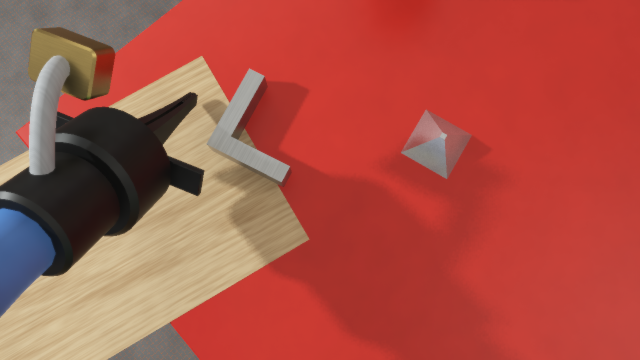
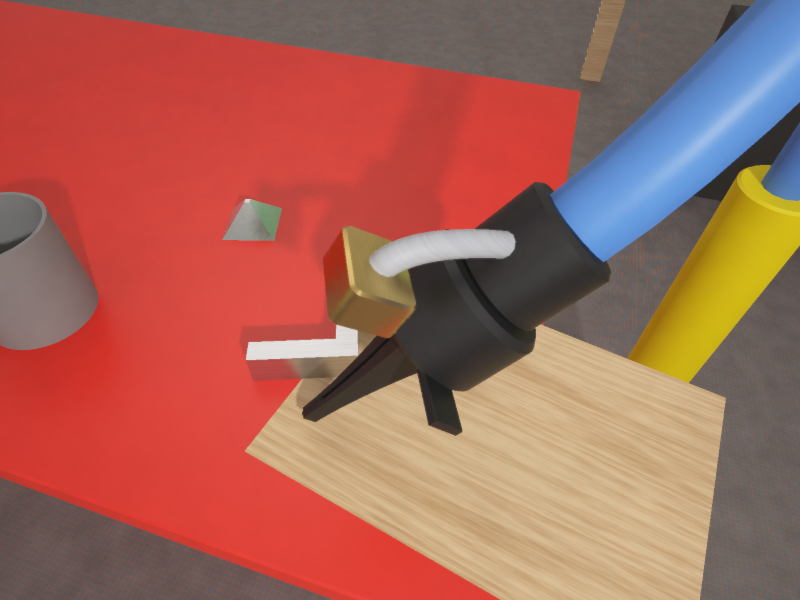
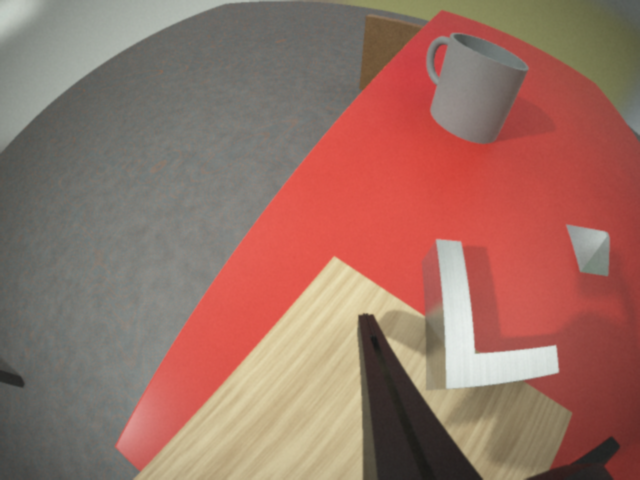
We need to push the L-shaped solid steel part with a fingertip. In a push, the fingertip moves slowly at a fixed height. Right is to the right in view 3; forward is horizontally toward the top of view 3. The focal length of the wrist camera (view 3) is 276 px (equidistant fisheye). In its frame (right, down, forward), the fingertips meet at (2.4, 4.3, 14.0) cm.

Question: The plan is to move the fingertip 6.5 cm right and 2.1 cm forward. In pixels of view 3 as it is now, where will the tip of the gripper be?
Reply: (465, 281)

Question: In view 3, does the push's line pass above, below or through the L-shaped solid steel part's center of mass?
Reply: Above it

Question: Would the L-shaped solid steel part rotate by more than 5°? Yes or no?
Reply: Yes
